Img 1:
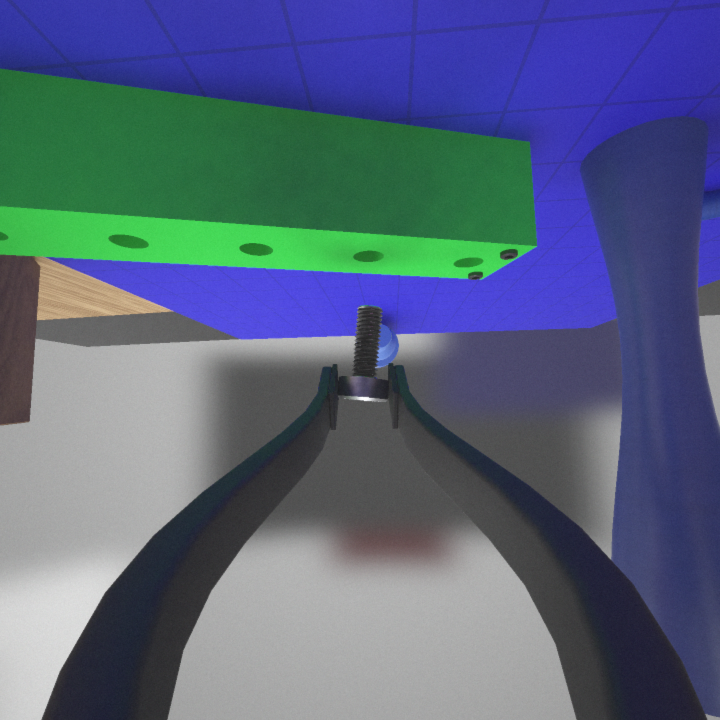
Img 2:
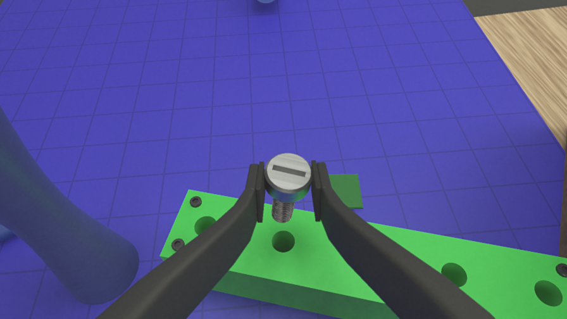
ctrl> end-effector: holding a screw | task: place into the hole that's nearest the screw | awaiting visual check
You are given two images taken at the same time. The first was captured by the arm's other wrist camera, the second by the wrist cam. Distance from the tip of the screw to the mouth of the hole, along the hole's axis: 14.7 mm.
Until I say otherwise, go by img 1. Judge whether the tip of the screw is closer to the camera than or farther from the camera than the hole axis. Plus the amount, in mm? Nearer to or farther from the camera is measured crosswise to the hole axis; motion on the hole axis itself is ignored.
4 mm farther

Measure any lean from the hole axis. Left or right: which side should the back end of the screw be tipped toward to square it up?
Right

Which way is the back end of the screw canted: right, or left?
It's canted left.

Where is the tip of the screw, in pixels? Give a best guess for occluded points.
(370, 308)

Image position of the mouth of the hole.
(368, 256)

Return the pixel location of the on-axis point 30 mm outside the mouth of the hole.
(371, 356)

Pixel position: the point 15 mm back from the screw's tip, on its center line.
(366, 357)

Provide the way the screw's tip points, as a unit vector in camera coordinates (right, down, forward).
[0.09, -0.99, 0.11]

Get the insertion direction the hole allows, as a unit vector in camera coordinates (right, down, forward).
[-0.02, -0.99, 0.11]

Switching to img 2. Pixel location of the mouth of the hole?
(283, 241)

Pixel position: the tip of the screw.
(281, 213)

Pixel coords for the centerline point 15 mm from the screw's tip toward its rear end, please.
(285, 192)

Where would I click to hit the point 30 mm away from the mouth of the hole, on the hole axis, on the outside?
(281, 203)

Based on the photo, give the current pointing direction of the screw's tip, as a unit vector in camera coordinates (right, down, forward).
[-0.09, 0.60, 0.80]

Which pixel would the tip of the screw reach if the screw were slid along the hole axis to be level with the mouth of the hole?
(282, 231)

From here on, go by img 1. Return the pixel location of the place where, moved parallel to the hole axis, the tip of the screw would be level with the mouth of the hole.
(369, 261)
